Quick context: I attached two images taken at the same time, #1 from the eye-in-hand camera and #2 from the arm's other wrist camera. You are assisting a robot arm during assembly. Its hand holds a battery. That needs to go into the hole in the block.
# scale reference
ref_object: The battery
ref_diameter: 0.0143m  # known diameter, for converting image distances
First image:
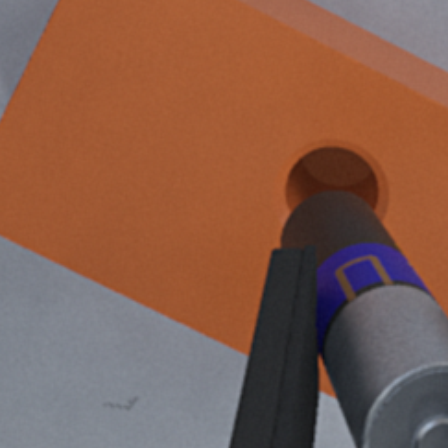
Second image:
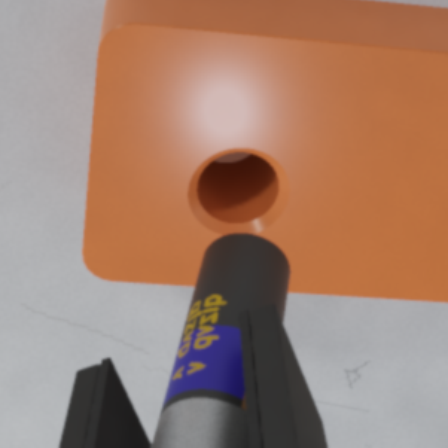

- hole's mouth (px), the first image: (331, 195)
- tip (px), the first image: (330, 239)
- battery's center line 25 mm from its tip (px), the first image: (372, 318)
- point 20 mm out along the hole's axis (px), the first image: (321, 246)
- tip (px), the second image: (246, 266)
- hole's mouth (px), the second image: (239, 193)
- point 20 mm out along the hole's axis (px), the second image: (250, 258)
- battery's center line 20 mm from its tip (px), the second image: (226, 362)
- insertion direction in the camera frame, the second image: [-0.06, -0.40, 0.91]
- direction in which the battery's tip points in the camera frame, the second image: [0.18, -0.50, 0.85]
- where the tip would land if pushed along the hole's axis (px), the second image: (235, 200)
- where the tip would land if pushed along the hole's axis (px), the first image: (338, 188)
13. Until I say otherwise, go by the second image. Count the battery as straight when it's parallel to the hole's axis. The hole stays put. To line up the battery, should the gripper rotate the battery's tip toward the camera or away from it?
Rotate the tip 4° away from the camera.
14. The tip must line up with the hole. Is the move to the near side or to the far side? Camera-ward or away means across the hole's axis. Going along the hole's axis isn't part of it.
near side
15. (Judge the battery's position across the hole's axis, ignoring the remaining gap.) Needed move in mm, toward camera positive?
1.4 mm
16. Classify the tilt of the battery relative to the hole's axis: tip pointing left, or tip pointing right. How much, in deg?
15 degrees right
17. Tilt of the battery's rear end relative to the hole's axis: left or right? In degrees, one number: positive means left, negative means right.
15
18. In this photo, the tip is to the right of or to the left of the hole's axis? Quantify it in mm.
0.9 mm left
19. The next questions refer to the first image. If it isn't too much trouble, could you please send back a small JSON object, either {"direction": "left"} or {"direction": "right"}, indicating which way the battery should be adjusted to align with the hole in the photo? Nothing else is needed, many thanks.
{"direction": "left"}
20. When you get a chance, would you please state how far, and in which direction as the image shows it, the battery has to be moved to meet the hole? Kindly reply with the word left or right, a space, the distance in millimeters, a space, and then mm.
left 0.9 mm
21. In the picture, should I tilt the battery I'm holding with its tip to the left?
No
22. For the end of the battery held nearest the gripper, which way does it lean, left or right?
right
